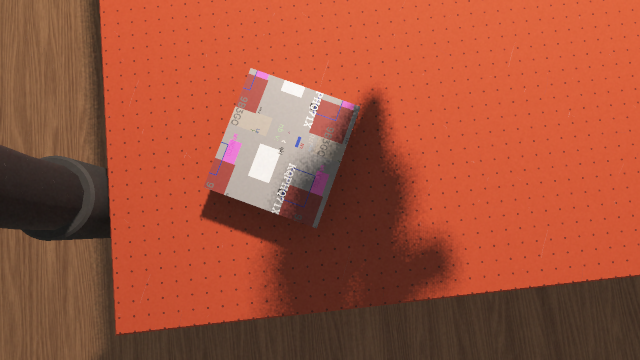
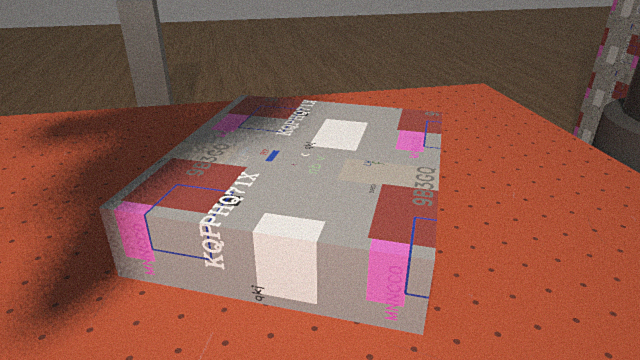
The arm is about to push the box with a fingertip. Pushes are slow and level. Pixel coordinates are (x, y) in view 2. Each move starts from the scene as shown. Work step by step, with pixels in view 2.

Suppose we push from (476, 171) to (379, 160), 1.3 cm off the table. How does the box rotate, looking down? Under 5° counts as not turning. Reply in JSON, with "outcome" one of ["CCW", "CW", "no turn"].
Center of mass: (306, 180)
Looking along the push, its line passes 3.8 cm right of the center of mass.
Pushing on the right turns it counterclockwise.
Answer: {"outcome": "CCW"}

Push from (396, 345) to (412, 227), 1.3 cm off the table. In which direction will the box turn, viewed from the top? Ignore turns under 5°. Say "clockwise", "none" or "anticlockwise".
Center of mass: (306, 180)
Looking along the push, its line passes 5.3 cm right of the center of mass.
Pushing on the right turns it counterclockwise.
Answer: anticlockwise

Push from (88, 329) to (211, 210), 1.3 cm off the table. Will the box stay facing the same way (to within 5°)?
Center of mass: (306, 180)
Looking along the push, its line passes 3.3 cm left of the center of mass.
Pushing on the left turns it clockwise.
Answer: No.

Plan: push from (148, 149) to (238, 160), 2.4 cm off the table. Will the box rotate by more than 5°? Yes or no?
Center of mass: (306, 180)
Looking along the push, its line passes 0.1 cm right of the center of mass.
That leaves almost no lever to turn it.
Answer: No

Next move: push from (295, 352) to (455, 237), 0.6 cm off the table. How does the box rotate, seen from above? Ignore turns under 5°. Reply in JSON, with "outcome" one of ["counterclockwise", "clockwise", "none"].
Center of mass: (306, 180)
Looking along the push, its line passes 6.8 cm right of the center of mass.
Pushing on the right turns it counterclockwise.
Answer: {"outcome": "counterclockwise"}
